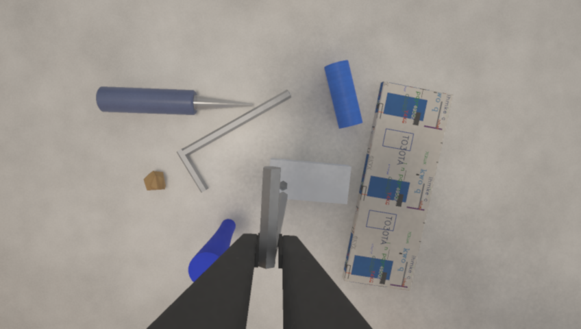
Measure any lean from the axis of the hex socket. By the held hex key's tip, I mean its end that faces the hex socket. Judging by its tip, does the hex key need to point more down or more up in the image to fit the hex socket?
down
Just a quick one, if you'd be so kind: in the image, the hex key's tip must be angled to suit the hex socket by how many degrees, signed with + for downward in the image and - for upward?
+2°
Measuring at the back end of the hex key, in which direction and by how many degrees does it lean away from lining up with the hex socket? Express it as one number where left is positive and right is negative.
+5°
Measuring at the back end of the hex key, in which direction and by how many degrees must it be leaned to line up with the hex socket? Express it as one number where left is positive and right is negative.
-5°
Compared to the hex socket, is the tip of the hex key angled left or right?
Right.
